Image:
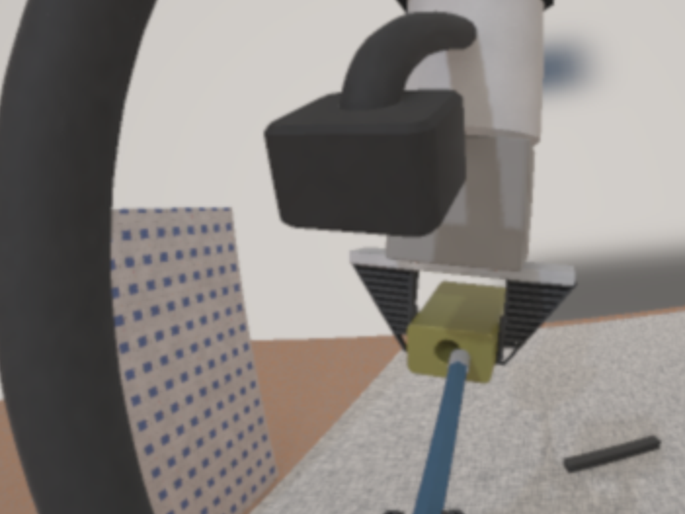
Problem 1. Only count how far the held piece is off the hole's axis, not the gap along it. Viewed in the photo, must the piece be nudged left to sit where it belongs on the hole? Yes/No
Yes
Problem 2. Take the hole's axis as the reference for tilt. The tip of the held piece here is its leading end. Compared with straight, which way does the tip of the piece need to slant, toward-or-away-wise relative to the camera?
Toward the camera
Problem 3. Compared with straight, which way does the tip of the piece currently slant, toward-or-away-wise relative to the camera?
Away from the camera
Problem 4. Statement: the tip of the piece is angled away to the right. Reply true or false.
false
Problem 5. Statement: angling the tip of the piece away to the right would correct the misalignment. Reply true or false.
true
